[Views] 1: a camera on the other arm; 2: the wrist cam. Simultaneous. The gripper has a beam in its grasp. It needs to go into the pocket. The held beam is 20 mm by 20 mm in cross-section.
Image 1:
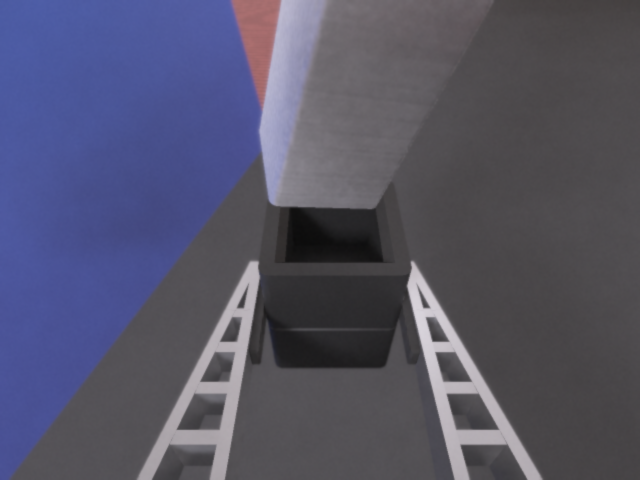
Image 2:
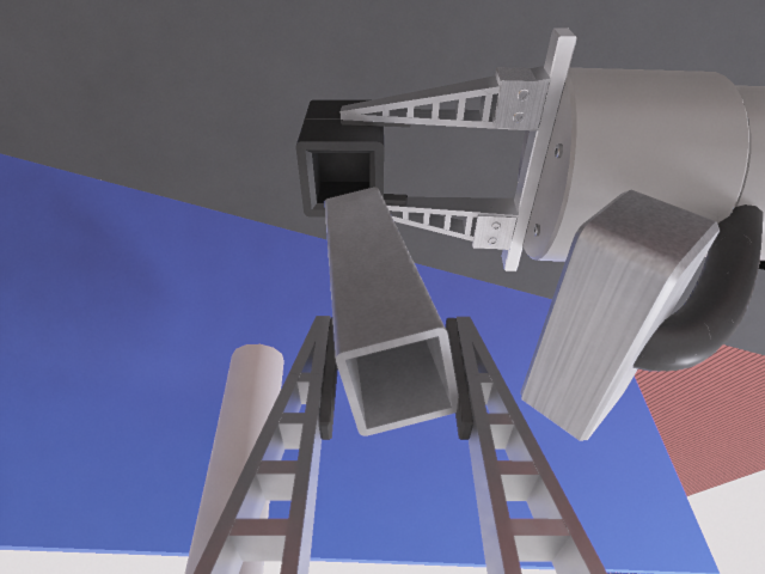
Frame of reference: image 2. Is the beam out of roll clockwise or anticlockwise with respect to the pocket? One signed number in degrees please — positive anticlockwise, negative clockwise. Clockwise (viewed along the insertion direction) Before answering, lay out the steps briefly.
Across its tip, its midline runs from (330, 225) to (384, 212)
Matched to the pocket, that would run from (329, 220) to (384, 217)
So it's rolled about 12° anticlockwise
Final answer: 12

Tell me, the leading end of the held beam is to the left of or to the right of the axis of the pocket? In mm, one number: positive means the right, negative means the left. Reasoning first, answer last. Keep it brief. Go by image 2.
Tip at (357, 219), pocket at (341, 181)
Gap along the axis ≈ 20.6 mm
Pushed straight in, it lands at (359, 190)
Its miss has a component of 18.4 px to the right
Scale that way ≈ 2.55 px/mm
Offset = 18.4 / 2.55 = 7.2 mm
Final answer: 7.2

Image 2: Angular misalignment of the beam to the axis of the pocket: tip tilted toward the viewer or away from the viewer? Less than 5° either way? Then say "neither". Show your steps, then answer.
Tip at (357, 219)
50 mm back along its center line: (373, 278)
If it were straight, that would be at (350, 317)
The difference has a component of 35.7 px toward the viewer
At about 2.66 px/mm, that's 35.7 / 2.66 = 13.4 mm
Its rear end leans asin(13.4 / 50) = 16° that way, so its tip points away from the viewer
Final answer: Away

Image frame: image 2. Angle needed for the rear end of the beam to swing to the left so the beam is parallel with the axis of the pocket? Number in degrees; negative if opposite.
5

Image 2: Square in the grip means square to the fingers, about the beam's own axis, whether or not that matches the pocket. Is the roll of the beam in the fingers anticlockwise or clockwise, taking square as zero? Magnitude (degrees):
Anticlockwise, 13°

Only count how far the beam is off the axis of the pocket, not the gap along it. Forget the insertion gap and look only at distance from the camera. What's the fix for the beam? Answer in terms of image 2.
Move it toward the camera.
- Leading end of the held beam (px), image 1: (316, 166)
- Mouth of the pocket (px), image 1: (333, 221)
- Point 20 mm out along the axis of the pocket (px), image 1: (335, 148)
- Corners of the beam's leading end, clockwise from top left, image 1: (258, 126), (353, 135), (378, 209), (269, 205)
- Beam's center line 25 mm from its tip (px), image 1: (361, 35)
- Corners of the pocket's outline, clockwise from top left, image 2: (311, 155), (369, 155), (370, 206), (316, 205)
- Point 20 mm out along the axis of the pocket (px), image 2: (338, 209)
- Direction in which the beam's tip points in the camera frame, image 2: [-0.13, -0.45, 0.89]
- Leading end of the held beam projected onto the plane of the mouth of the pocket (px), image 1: (317, 242)
